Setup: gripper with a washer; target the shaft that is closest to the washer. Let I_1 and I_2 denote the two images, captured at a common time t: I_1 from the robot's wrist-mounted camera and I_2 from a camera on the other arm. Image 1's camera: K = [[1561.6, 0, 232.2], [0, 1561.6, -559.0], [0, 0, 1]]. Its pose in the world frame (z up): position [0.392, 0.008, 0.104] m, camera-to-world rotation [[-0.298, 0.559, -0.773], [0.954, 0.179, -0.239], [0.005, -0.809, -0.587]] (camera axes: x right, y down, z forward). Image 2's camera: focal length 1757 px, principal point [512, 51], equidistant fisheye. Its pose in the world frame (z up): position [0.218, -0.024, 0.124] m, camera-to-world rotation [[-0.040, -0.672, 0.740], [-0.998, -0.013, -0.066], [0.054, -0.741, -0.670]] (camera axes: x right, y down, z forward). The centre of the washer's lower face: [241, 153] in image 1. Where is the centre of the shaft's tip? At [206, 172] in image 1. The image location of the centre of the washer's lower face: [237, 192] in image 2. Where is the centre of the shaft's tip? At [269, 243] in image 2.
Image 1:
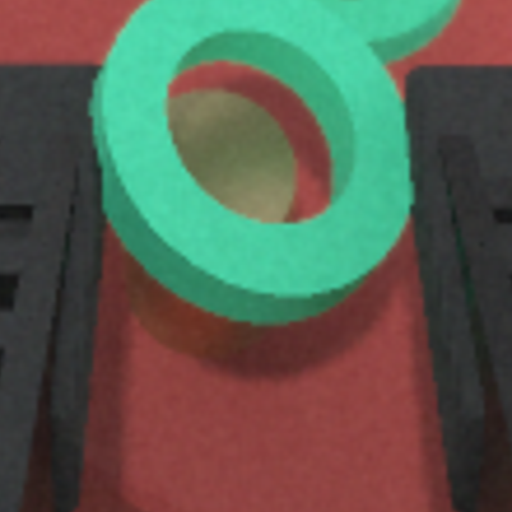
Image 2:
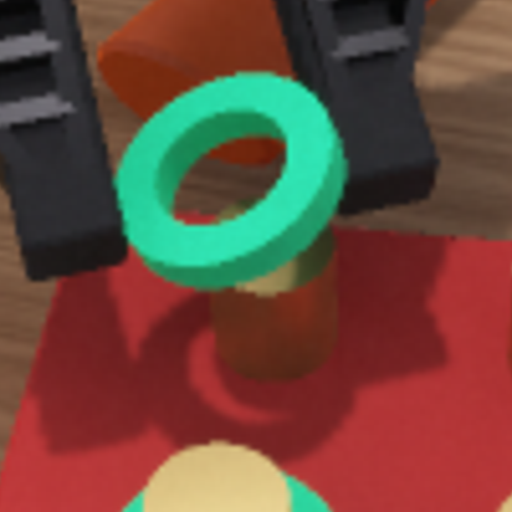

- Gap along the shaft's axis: 6.1 mm
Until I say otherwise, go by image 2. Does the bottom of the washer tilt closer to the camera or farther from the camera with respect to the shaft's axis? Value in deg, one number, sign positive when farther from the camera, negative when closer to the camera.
4
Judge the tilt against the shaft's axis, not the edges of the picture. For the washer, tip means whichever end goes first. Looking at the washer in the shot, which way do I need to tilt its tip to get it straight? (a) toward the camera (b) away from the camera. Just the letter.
a
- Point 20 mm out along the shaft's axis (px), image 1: [205, 9]
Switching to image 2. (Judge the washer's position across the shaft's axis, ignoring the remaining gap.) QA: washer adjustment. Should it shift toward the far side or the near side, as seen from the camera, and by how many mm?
Near side, 1.5 mm
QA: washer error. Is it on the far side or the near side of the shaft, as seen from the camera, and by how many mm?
Far side, 1.5 mm
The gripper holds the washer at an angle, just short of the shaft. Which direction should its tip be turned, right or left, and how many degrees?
Left, 19 degrees
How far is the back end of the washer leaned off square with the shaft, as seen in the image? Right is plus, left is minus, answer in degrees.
-19°
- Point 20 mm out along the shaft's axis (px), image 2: [259, 97]
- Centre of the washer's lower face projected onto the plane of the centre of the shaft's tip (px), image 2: [240, 234]
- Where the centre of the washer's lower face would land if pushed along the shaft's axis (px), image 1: [240, 199]
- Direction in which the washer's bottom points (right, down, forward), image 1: [-0.34, 0.76, 0.55]
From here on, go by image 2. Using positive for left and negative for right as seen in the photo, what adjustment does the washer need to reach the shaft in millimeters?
-2.8 mm
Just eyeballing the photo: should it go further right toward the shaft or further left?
It should go further right.
